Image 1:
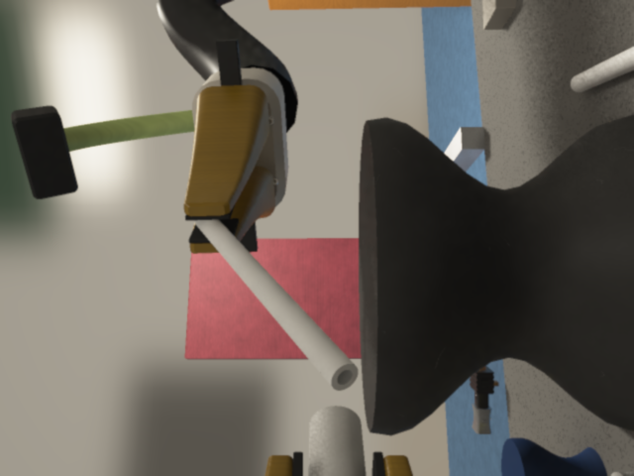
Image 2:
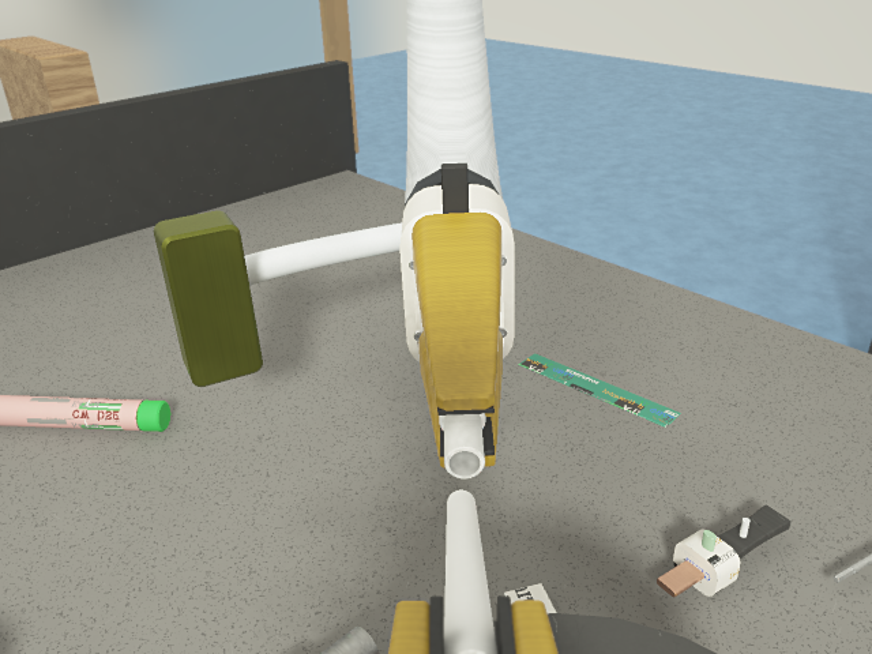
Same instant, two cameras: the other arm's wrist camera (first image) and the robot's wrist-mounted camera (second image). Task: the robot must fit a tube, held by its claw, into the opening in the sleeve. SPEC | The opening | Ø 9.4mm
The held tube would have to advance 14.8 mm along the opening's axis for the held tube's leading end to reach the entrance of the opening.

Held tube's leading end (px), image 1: [344, 377]
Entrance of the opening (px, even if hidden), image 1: [335, 424]
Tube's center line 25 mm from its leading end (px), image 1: [300, 327]
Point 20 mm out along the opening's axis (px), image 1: [333, 368]
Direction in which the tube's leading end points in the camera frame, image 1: [0.48, 0.39, -0.79]
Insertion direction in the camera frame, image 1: [0.00, 0.45, -0.89]
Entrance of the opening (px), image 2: [464, 463]
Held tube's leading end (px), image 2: [461, 504]
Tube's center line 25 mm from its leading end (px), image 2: [462, 525]
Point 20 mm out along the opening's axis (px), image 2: [466, 508]
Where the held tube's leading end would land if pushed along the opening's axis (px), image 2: [459, 471]
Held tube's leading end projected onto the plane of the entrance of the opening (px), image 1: [347, 419]
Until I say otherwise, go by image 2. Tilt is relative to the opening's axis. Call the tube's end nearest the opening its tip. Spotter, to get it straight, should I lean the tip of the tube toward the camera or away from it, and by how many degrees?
Toward the camera, 29°
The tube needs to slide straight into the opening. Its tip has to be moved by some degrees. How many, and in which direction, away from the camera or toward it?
29 degrees, toward the camera.
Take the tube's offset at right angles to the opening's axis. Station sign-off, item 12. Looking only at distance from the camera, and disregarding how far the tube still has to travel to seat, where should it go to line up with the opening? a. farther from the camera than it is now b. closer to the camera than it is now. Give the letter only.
b
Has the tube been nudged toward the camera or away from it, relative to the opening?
Away from it
